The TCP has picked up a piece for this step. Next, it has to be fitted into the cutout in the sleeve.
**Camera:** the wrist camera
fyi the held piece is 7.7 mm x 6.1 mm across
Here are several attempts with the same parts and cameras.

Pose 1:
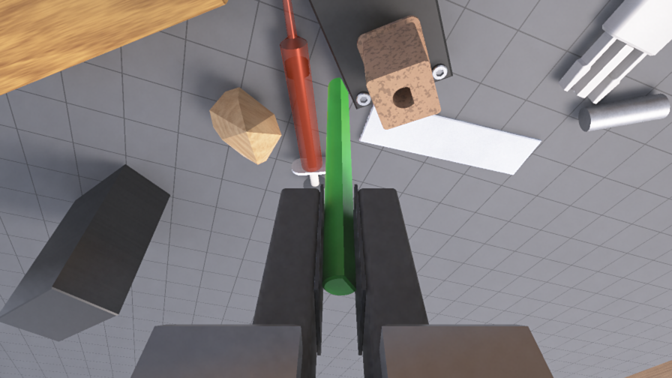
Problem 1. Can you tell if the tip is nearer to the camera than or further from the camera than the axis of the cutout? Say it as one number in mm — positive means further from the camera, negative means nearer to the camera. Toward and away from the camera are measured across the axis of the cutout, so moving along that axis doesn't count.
-8.8

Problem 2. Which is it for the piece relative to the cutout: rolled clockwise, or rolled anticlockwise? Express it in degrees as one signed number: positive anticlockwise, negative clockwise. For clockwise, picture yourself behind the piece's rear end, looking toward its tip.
3
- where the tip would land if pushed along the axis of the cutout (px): (338, 86)

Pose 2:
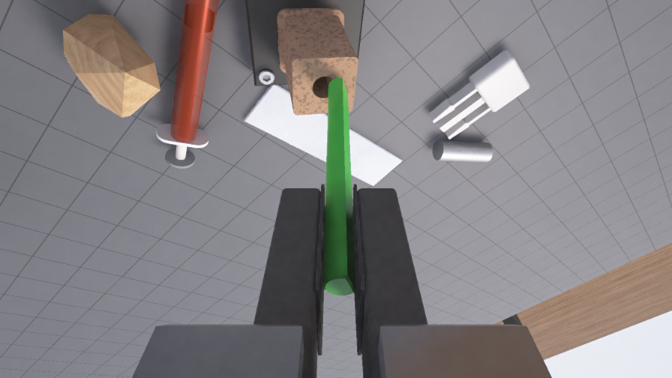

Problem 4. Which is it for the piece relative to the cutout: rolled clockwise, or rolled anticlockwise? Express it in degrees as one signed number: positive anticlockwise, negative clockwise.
21
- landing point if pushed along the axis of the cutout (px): (338, 85)

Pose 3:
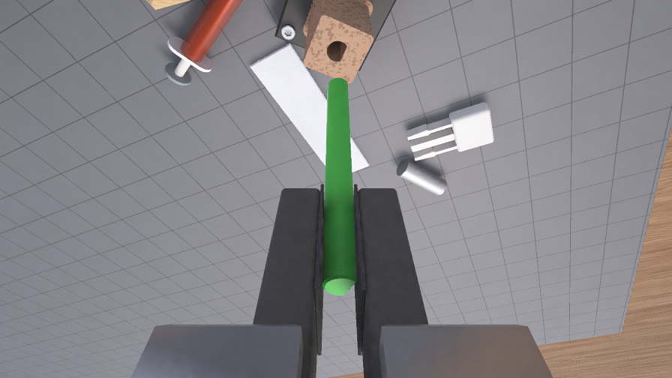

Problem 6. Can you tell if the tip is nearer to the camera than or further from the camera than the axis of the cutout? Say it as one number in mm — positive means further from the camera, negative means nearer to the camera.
0.1

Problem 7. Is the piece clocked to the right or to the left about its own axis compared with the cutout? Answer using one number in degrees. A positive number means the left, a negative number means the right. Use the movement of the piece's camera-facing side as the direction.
0
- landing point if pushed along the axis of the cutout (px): (337, 51)

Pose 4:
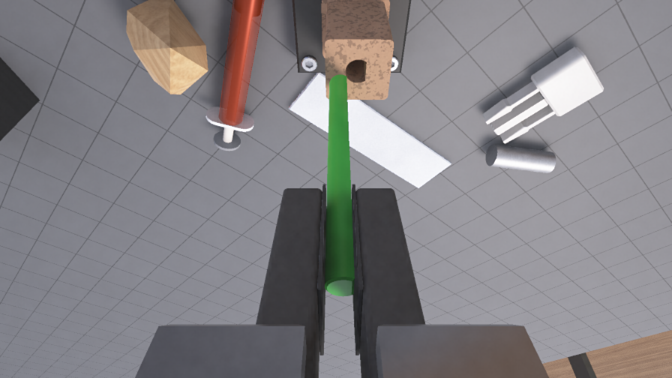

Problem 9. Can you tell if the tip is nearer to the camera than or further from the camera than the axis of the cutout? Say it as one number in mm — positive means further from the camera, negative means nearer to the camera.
3.9

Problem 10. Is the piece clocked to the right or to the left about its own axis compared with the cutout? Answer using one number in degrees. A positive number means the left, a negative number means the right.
0
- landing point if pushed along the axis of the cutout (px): (340, 82)

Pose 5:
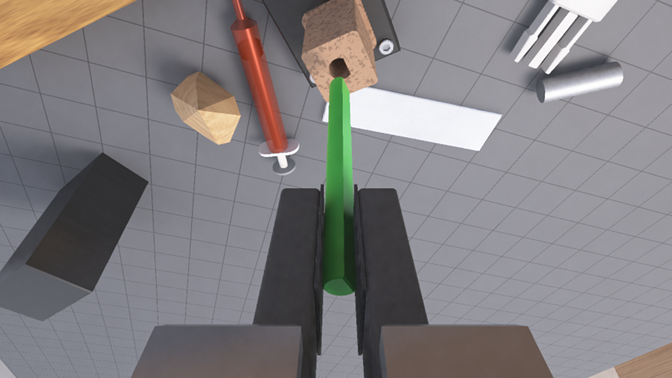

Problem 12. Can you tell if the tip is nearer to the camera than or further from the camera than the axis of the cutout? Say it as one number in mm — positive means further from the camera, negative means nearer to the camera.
0.1

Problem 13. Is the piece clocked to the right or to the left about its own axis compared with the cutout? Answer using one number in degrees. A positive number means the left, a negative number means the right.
0
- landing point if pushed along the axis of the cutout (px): (340, 69)

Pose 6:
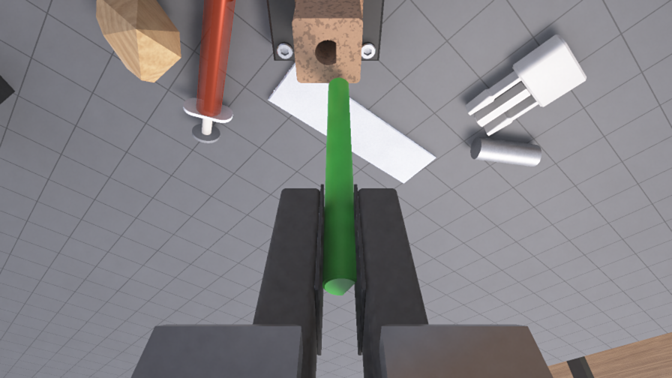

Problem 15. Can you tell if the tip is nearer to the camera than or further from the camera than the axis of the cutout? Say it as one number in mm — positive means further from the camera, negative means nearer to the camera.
11.5

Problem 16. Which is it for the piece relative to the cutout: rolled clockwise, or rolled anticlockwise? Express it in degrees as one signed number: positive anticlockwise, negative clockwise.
-26
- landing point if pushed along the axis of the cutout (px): (338, 83)

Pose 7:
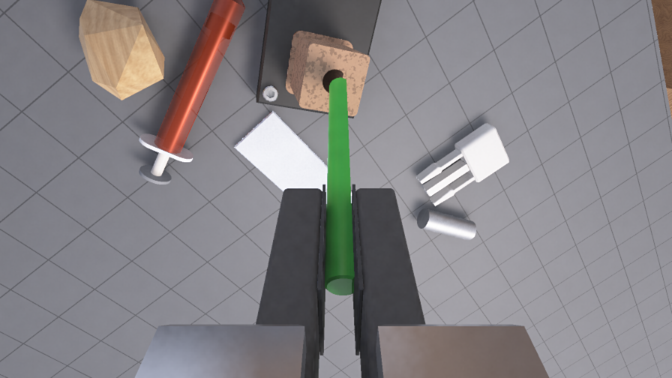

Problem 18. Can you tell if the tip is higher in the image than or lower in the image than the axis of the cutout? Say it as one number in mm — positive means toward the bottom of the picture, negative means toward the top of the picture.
1.1

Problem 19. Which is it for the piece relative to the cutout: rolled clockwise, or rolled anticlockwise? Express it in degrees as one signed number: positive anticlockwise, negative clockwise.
15
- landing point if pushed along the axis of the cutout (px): (337, 84)

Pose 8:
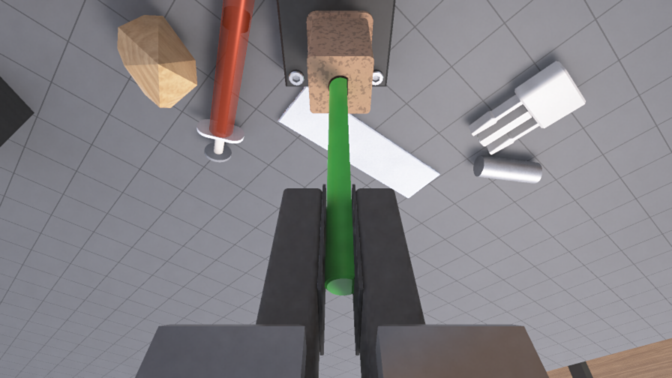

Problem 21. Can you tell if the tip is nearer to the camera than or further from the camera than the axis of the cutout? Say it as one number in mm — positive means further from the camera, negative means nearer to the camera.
0.0

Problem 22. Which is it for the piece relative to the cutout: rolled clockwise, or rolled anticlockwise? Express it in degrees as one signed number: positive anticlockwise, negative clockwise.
0
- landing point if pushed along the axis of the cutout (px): (340, 86)
